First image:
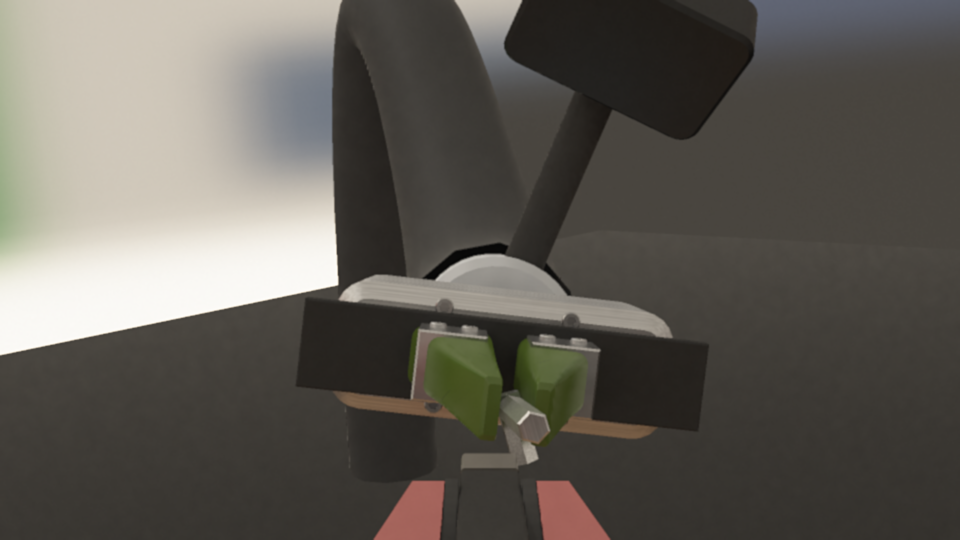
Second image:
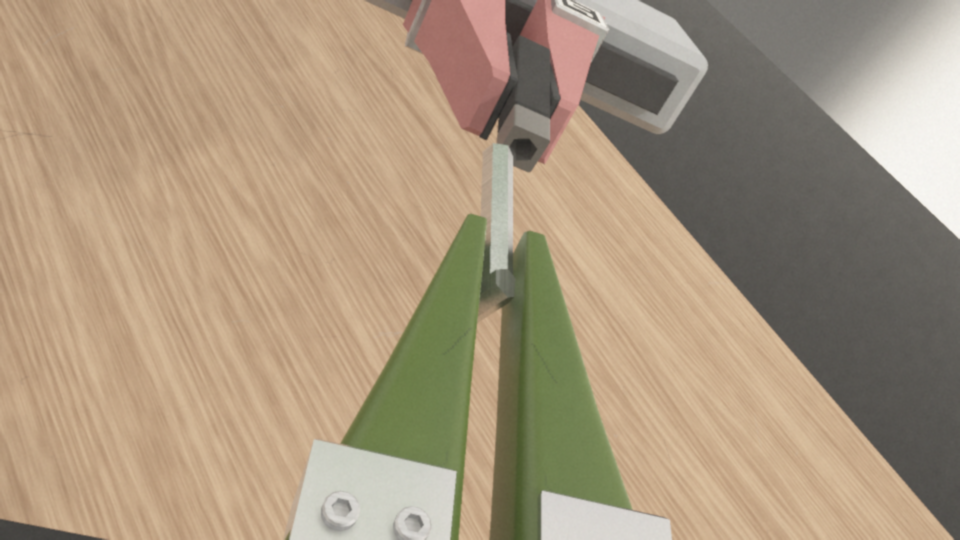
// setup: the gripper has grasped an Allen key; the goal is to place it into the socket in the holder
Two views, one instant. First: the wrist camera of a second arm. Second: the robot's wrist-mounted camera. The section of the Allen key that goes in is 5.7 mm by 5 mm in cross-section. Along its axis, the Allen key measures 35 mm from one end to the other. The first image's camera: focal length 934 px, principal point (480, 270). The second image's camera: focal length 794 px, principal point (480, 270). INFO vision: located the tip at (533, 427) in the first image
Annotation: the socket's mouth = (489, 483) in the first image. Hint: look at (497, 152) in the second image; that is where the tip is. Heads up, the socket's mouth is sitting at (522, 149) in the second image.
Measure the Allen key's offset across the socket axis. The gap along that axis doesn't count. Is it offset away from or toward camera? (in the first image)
Toward

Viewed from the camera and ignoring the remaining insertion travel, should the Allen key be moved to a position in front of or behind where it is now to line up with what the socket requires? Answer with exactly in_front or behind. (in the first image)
behind

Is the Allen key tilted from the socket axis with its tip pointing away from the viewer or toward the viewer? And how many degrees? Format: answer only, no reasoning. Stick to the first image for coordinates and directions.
Toward, 6°

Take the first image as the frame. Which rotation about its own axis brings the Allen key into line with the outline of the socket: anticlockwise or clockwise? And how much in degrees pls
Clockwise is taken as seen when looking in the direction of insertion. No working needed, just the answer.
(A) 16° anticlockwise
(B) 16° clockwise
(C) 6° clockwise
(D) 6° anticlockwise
A

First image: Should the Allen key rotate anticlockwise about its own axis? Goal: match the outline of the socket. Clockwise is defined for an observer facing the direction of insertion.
Yes

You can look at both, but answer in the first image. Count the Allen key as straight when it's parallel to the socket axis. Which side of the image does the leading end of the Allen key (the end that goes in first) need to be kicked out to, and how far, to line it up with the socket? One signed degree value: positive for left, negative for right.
6°

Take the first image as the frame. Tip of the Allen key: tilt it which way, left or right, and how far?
6° to the left
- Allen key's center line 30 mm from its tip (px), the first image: (511, 408)
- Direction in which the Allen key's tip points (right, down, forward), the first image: [0.09, -0.04, -0.99]
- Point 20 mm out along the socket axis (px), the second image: (519, 211)
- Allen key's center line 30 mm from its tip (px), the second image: (495, 279)
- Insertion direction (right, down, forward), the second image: [0.06, -0.69, 0.72]
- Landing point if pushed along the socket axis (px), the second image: (500, 114)
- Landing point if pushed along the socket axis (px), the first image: (538, 447)

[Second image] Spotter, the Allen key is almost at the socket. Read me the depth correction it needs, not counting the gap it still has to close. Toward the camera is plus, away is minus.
-8 mm

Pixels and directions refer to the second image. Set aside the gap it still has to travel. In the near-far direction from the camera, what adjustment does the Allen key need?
Move it farther from the camera.
